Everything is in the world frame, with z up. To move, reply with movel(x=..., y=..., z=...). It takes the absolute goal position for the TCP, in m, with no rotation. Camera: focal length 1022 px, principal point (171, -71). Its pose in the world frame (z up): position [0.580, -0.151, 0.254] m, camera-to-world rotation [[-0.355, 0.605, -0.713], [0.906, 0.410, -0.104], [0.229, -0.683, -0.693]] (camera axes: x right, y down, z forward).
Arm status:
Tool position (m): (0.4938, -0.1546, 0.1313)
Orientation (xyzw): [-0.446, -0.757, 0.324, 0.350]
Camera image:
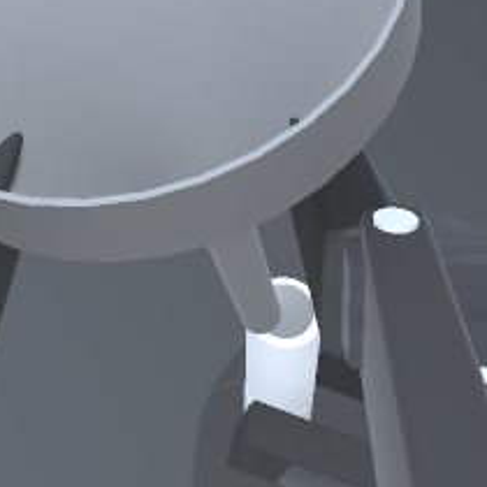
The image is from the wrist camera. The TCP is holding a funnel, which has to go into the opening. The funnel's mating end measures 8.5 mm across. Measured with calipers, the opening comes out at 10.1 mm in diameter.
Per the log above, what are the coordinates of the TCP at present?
(0.4938, -0.1546, 0.1313)

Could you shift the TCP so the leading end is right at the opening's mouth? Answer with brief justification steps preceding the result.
Now at (0.4938, -0.1546, 0.1313)
Move by (-0.0044, 0.0041, -0.0031)
x: 0.4938 - 0.0044 = 0.4894
y: -0.1546 + 0.0041 = -0.1505
z: 0.1313 - 0.0031 = 0.1282
Answer: movel(x=0.4894, y=-0.1505, z=0.1282)

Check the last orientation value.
[-0.446, -0.757, 0.324, 0.350]
